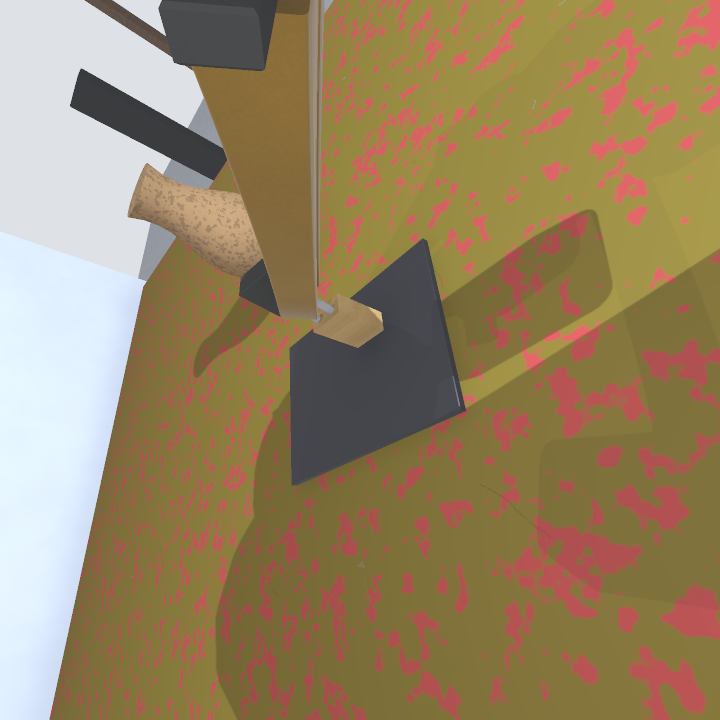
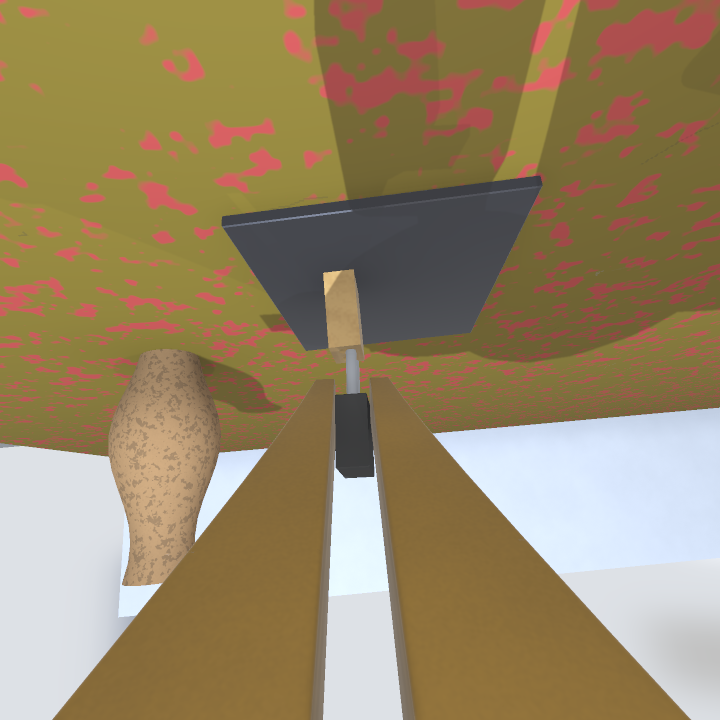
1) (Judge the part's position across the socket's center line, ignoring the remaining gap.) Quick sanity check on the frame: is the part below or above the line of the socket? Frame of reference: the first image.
Below

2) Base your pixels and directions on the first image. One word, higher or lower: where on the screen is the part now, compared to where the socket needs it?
lower

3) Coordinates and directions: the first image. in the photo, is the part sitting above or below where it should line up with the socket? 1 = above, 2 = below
2

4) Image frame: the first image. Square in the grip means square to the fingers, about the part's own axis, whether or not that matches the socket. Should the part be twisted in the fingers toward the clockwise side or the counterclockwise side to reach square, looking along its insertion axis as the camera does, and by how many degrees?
the clockwise side, 6.3 degrees

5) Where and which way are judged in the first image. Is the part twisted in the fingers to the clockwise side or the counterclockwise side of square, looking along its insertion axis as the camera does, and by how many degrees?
the counterclockwise side, 6.3 degrees

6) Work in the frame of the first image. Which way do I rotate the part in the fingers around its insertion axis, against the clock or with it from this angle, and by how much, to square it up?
With the clock, 6.3°

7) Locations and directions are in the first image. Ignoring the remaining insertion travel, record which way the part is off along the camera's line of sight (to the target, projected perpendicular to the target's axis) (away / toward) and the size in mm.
Toward, 1 mm

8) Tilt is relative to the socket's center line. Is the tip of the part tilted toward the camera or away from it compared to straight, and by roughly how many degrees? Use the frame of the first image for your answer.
Away from the camera, 4.1°

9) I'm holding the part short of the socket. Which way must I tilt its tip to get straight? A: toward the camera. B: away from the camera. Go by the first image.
A

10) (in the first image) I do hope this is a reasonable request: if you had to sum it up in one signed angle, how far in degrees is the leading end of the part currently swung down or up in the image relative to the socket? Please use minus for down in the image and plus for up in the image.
-6.9°

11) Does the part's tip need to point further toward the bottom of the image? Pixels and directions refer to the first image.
No

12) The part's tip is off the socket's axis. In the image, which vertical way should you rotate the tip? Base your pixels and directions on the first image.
Up
